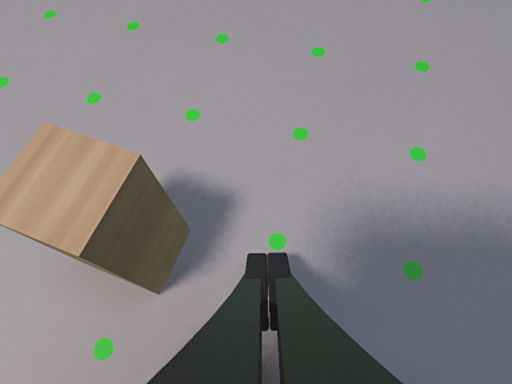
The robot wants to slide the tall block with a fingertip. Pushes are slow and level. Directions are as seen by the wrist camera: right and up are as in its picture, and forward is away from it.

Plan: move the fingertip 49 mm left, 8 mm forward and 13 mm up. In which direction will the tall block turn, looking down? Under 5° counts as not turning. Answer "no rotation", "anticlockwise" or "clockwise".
anticlockwise
